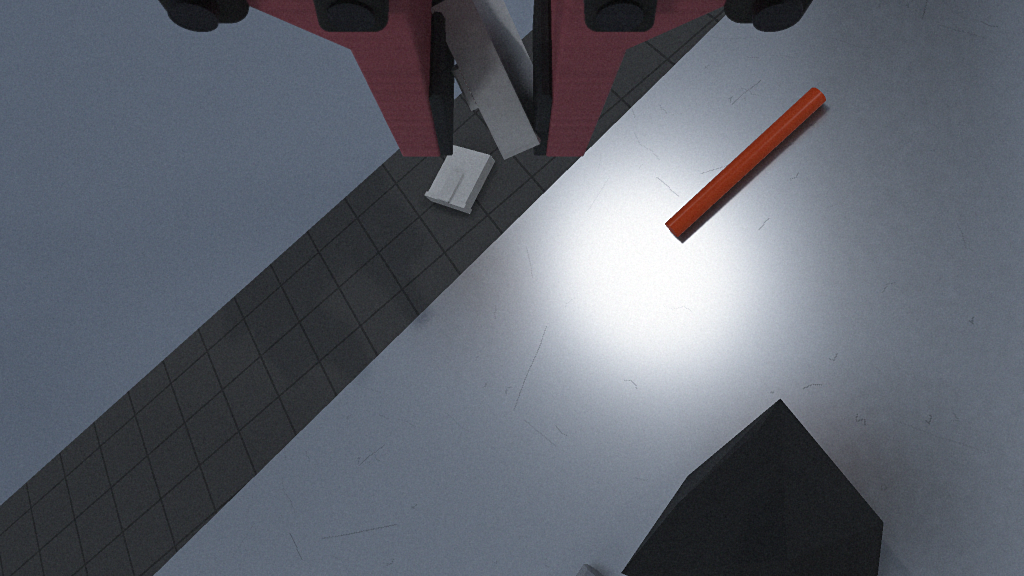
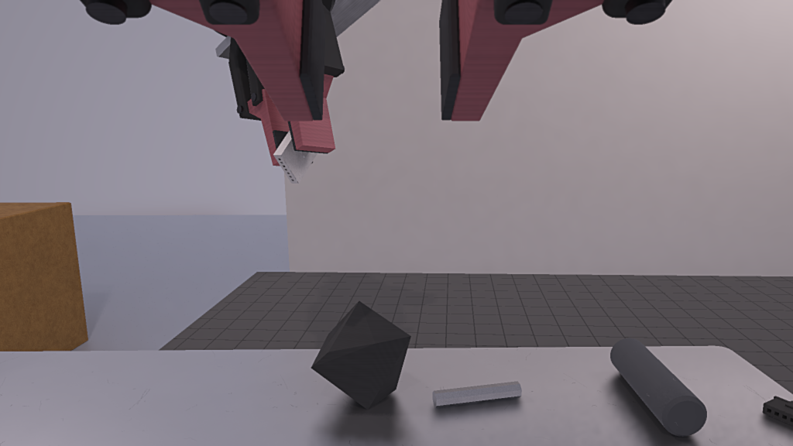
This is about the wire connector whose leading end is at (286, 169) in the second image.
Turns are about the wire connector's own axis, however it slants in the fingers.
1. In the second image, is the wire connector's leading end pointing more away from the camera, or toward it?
toward
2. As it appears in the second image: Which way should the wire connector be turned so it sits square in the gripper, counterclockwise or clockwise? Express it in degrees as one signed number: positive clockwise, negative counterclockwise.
-26.0
